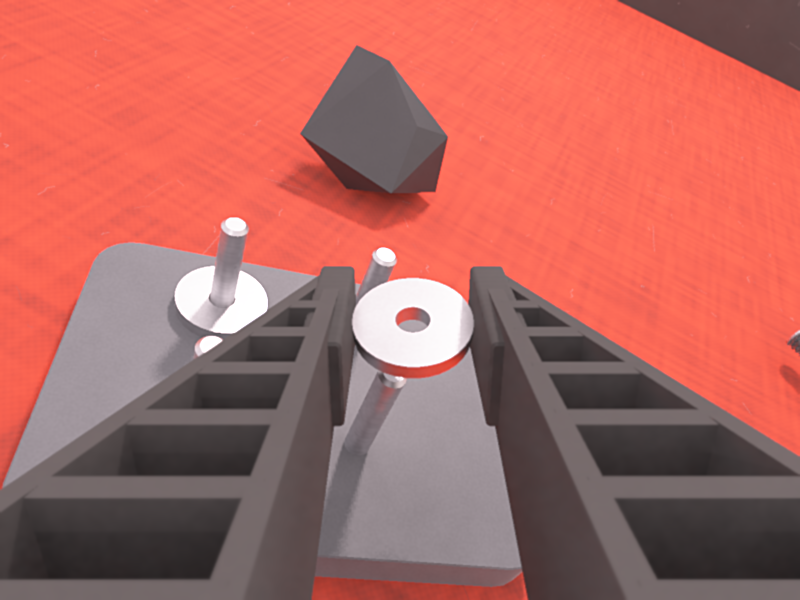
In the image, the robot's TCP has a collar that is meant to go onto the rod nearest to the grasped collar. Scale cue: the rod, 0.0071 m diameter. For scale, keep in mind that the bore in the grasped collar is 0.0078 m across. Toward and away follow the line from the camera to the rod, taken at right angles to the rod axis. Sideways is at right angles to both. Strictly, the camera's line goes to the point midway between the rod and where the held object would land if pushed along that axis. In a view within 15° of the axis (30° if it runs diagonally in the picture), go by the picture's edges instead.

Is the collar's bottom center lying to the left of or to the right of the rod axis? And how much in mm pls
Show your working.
Bottom at [412, 332], rod at [393, 373]
Gap along the axis ≈ 14.0 mm
Pushed straight on, it lands at [393, 370]
Its miss has a component of 1.4 px to the left
Scale that way ≈ 4.25 px/mm
Offset = 1.4 / 4.25 = 0.3 mm
Answer: left, 0.3 mm
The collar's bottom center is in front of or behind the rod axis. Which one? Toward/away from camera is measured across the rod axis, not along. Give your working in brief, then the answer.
Bottom at [412, 332], rod at [393, 373]
Gap along the axis ≈ 14.0 mm
Pushed straight on, it lands at [393, 370]
Its miss has a component of 2.6 px away from the viewer
Scale that way ≈ 3.2 px/mm
Offset = 2.6 / 3.2 = 0.8 mm
Answer: behind
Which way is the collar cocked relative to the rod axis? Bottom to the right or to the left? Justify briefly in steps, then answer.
Bottom at [412, 332]
10 mm back along its center line: [413, 300]
If it were straight, that would be at [428, 302]
The difference has a component of 14.1 px to the left
At about 4.76 px/mm, that's 14.1 / 4.76 = 3.0 mm
Its back end leans asin(3.0 / 10) = 17° that way, so its bottom points to the right
Answer: right
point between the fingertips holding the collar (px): [412, 300]
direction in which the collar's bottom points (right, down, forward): [0.00, 0.71, 0.70]
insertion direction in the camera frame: [-0.31, 0.67, 0.68]
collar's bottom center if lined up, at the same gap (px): [412, 335]
